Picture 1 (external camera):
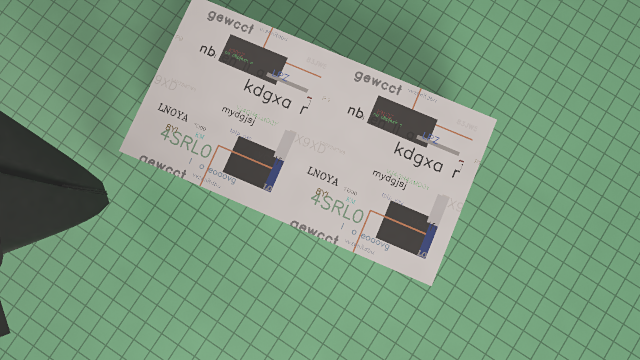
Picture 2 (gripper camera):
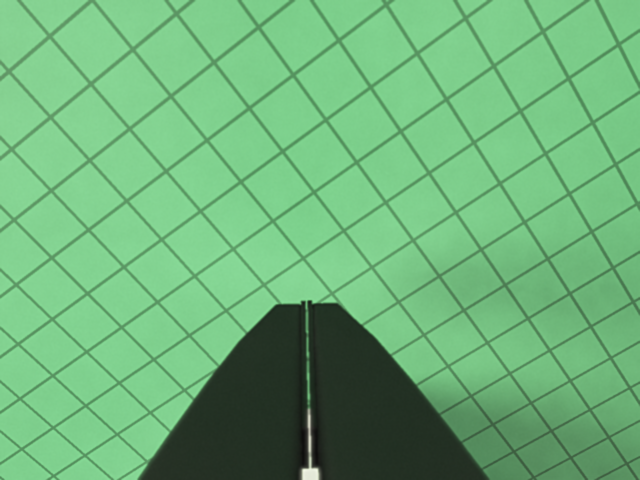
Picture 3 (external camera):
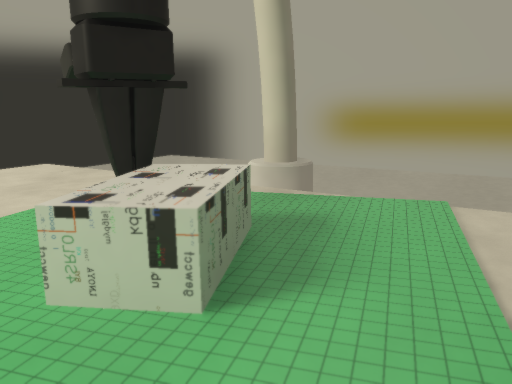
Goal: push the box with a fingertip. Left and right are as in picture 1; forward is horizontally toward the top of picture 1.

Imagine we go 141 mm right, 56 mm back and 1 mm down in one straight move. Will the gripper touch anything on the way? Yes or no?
No
